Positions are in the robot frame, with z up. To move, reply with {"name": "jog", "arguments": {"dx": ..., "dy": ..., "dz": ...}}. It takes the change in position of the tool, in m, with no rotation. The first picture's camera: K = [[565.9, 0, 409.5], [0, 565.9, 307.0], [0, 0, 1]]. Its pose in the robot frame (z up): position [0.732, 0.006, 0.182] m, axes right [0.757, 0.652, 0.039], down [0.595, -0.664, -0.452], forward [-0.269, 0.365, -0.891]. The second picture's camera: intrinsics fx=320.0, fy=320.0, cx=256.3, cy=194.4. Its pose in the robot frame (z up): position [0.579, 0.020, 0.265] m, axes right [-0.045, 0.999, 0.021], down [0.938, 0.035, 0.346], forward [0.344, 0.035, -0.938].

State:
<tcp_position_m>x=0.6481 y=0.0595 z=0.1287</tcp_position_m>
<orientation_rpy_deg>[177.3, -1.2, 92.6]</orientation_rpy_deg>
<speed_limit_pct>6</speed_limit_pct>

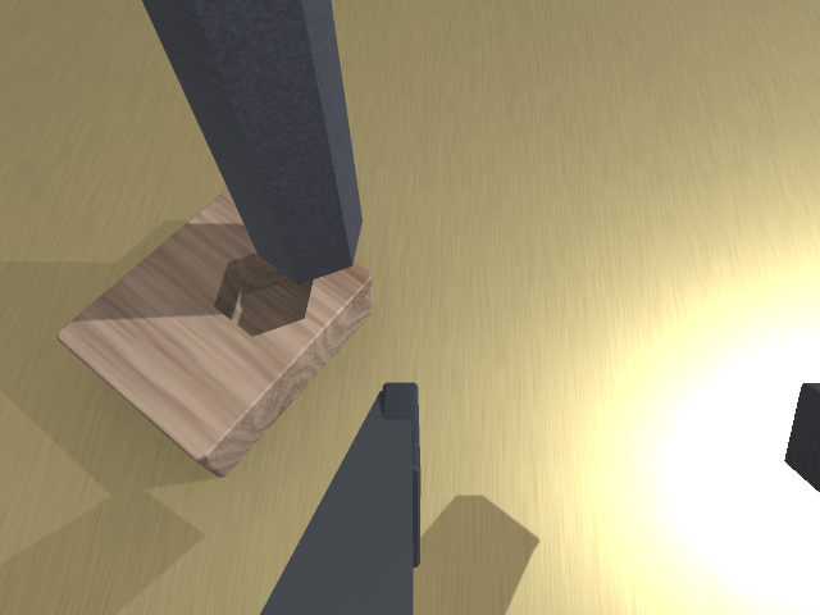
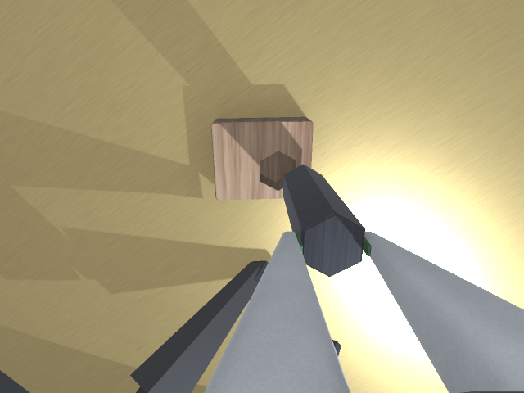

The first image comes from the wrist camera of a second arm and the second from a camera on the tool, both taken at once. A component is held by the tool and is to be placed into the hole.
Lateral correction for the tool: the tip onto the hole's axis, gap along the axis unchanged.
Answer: {"name": "jog", "arguments": {"dx": -0.0057, "dy": -0.0170, "dz": 0.0000}}
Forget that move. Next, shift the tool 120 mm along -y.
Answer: {"name": "jog", "arguments": {"dx": 0.0000, "dy": -0.1200, "dz": 0.0000}}
